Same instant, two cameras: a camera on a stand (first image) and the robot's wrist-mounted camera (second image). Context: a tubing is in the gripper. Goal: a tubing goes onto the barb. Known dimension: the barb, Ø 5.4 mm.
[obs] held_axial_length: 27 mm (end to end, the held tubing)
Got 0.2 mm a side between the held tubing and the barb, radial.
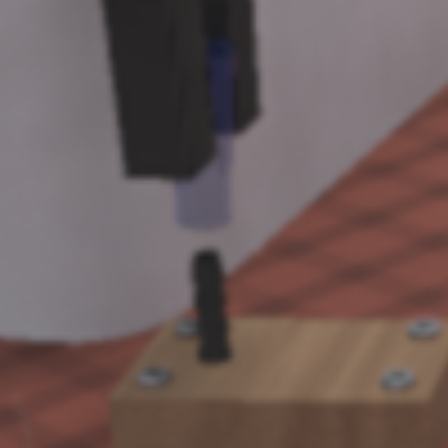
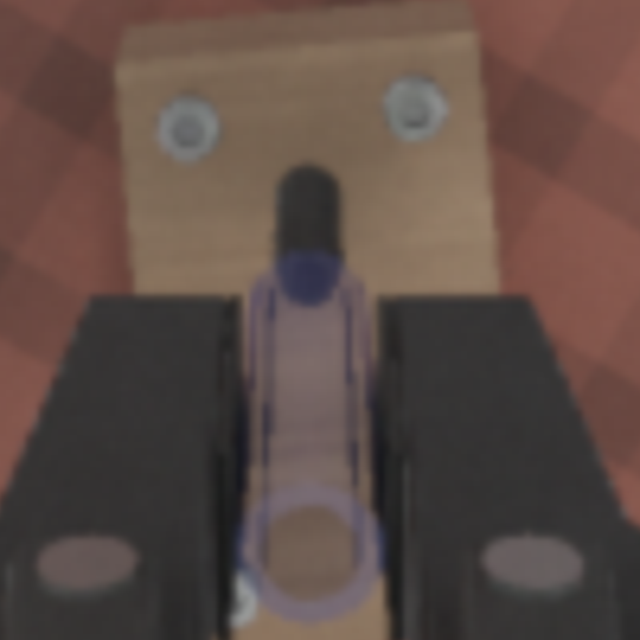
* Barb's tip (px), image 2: (308, 278)

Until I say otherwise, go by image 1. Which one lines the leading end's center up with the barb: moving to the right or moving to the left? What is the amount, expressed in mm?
0 mm
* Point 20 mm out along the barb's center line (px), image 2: (308, 402)
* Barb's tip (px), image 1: (205, 254)
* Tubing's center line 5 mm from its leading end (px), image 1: (203, 188)
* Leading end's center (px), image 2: (308, 307)
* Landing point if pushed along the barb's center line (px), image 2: (308, 277)
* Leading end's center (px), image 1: (202, 220)
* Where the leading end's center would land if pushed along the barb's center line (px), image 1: (205, 254)
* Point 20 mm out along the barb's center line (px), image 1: (193, 128)
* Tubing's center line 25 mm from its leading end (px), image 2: (310, 530)

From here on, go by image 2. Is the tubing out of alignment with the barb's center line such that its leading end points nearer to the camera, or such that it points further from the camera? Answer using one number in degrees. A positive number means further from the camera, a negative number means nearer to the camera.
-7

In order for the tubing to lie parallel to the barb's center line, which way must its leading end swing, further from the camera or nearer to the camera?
Further
